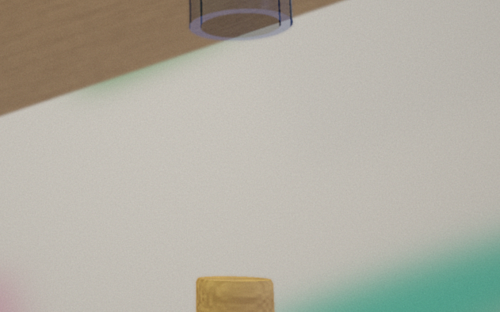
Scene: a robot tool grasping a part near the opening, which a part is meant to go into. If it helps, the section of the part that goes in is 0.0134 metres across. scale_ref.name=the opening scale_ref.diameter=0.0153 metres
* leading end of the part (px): (234, 278)
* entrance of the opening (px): (240, 26)
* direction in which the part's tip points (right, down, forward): [0.01, -0.96, 0.29]
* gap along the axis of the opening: 45.8 mm
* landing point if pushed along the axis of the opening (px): (226, 26)
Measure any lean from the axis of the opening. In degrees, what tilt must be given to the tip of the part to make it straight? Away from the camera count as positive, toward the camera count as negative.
-4°
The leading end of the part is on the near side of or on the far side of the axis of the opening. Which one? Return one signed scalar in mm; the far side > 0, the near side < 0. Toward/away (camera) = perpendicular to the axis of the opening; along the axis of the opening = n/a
0.0
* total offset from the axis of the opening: 2.6 mm
